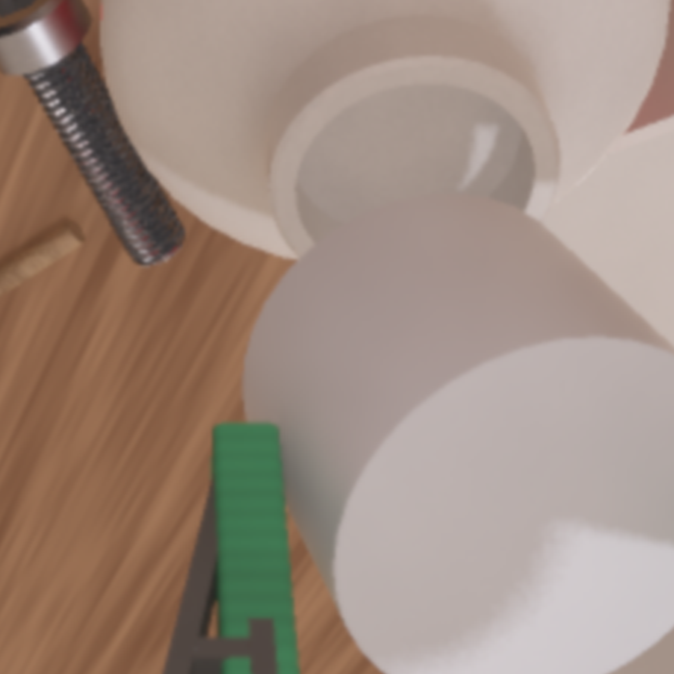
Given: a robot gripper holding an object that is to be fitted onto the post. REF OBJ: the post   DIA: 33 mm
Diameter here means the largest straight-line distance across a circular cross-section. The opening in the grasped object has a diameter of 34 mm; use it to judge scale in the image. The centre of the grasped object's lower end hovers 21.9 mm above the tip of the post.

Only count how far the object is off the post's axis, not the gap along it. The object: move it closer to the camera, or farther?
Closer
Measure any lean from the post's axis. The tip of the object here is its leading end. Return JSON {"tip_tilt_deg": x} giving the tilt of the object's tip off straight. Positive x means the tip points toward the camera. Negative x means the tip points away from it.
{"tip_tilt_deg": -10}
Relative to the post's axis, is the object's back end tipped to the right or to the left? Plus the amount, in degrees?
Right, 15°
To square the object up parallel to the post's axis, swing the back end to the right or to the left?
Left
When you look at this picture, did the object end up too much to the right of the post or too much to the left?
left
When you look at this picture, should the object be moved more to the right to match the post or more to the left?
right
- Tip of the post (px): [414, 186]
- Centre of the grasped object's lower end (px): [418, 362]
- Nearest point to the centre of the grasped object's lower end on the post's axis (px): [441, 311]
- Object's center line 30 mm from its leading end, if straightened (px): [460, 583]
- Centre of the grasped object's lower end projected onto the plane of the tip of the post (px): [394, 235]
